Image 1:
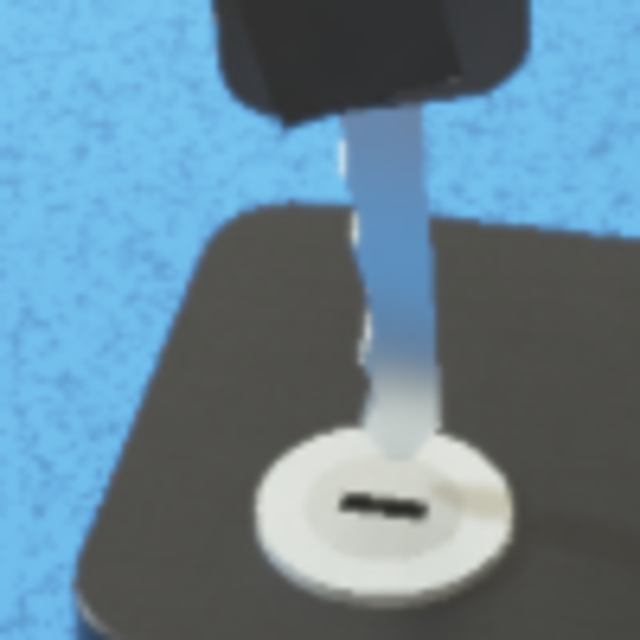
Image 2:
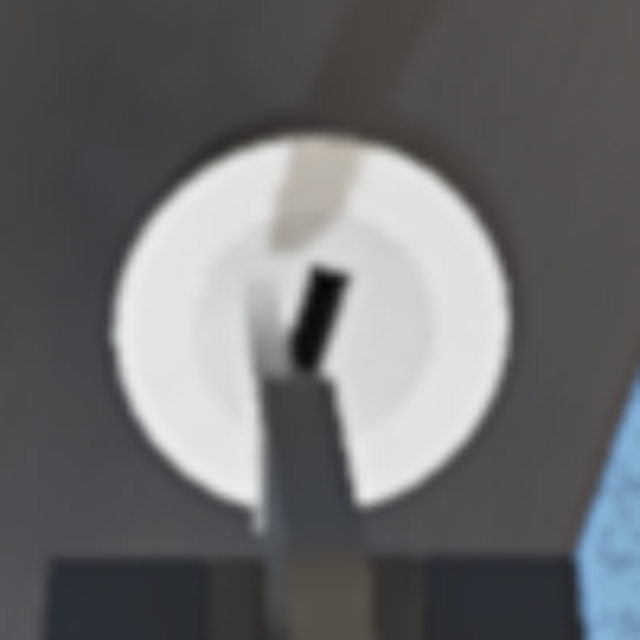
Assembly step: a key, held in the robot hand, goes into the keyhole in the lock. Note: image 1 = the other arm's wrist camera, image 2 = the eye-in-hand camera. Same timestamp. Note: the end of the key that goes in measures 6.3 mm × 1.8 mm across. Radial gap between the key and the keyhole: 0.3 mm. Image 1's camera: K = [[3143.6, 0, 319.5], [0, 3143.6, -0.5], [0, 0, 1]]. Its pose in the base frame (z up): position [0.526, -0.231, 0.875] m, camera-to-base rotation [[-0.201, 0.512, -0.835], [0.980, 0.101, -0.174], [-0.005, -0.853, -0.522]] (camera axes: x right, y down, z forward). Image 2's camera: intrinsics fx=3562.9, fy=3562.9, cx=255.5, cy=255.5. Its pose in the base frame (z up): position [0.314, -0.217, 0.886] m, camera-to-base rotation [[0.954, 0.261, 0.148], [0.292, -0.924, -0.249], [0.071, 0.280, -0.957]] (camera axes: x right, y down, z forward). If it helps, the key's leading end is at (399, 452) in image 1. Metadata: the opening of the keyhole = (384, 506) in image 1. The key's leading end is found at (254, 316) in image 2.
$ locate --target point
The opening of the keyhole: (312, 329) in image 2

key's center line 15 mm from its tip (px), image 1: (389, 293)
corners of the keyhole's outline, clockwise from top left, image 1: (343, 491), (430, 502), (425, 522), (337, 511)
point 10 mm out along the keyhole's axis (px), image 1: (384, 403)
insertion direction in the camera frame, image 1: [0.00, 0.85, 0.52]
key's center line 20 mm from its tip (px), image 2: (277, 476)
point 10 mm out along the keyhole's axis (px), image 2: (331, 392)
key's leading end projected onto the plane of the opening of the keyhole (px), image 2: (250, 301)
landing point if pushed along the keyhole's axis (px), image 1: (399, 479)
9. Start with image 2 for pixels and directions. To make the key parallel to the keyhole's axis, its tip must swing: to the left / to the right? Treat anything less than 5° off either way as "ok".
ok
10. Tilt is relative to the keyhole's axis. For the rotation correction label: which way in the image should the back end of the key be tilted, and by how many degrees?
Right, 2°
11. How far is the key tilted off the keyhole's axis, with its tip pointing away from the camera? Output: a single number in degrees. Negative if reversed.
-3
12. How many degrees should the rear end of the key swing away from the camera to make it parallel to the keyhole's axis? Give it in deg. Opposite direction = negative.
-3
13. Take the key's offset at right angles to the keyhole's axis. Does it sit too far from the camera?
No.
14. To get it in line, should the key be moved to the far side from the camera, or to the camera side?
To the far side from the camera, 2.2 mm.
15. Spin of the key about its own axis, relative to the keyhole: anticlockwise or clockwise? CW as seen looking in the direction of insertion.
anticlockwise
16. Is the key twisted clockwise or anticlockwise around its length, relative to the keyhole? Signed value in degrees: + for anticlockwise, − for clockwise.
18
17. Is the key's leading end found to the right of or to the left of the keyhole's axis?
left
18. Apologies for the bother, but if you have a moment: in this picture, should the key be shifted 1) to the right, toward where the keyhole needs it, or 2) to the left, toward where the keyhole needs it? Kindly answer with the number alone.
1
